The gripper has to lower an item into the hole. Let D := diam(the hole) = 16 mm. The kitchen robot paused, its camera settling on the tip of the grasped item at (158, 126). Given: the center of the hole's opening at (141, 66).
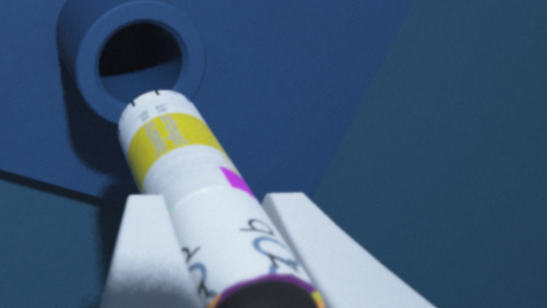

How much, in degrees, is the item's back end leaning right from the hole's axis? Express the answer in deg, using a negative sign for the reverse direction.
-2
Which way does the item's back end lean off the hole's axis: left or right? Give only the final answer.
left
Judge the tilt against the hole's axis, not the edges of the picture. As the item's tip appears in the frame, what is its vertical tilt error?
Tip tilted up
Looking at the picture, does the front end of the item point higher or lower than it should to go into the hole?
higher
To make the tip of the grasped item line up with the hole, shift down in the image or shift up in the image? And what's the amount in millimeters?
up, 7.6 mm
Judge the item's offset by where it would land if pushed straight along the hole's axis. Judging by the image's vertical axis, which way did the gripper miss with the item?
Down
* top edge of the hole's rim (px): (144, 24)
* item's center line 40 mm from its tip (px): (233, 270)
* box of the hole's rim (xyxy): [99, 24, 184, 106]
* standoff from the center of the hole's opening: 11.7 mm
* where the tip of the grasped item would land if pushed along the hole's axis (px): (141, 104)
